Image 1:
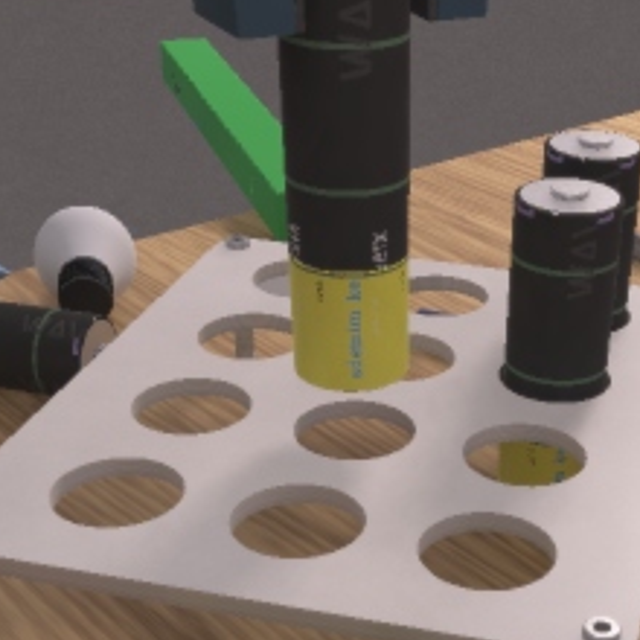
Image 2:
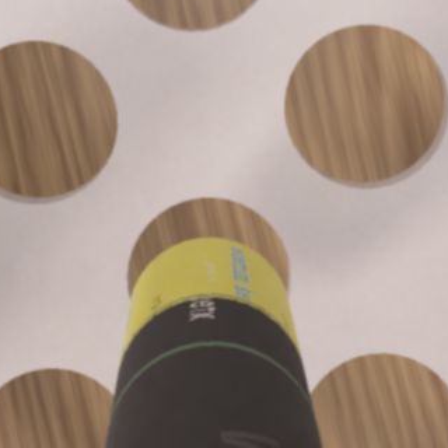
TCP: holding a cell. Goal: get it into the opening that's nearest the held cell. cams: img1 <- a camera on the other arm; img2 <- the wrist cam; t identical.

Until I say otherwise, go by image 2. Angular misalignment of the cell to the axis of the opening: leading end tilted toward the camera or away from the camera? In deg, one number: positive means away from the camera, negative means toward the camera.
0.0
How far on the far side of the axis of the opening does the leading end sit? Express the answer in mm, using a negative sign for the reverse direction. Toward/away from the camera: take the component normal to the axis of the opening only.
1
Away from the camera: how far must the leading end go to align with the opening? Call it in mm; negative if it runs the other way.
-1
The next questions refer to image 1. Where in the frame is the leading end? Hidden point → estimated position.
[351, 367]
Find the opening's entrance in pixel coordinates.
[354, 429]
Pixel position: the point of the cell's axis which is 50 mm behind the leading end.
[345, 86]
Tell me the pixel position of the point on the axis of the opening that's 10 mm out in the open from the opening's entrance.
[353, 381]
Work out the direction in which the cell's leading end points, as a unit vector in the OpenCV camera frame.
[-0.03, 0.81, 0.58]
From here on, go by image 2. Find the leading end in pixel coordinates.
[209, 316]
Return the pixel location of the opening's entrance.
[209, 278]
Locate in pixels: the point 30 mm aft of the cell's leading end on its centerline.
[212, 421]
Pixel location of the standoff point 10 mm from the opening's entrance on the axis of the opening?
[209, 303]
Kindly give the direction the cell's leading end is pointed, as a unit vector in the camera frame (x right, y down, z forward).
[0.00, -0.03, 1.00]
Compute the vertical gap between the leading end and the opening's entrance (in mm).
13 mm
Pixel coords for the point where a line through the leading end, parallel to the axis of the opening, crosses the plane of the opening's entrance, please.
[209, 284]
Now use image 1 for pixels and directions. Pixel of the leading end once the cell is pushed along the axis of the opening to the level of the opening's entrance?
[352, 427]
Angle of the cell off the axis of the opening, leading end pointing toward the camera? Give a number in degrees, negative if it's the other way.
-0.1
